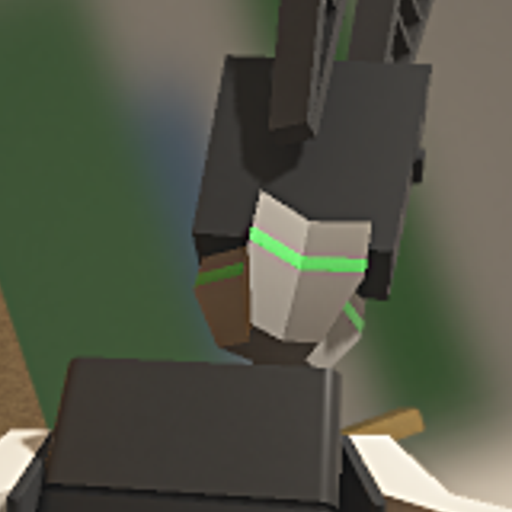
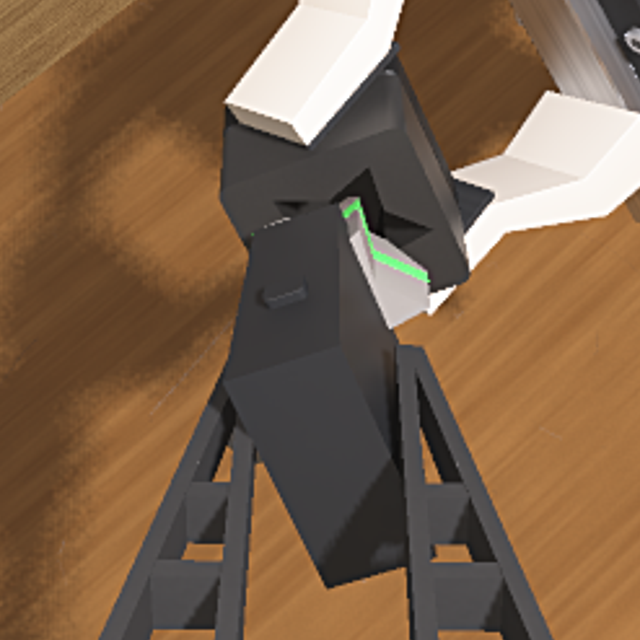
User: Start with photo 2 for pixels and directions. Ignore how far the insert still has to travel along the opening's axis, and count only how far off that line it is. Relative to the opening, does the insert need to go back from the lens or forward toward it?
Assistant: Back from the lens, 6.5 mm.
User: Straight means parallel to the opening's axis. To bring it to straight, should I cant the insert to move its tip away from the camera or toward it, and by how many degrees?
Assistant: Tip toward the camera, 6°
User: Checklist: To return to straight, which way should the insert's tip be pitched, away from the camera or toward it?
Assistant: The tip should be pitched 6° toward the camera.
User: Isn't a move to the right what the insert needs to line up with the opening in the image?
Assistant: Yes
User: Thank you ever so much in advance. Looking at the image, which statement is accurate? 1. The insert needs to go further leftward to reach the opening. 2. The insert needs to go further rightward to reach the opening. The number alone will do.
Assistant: 2
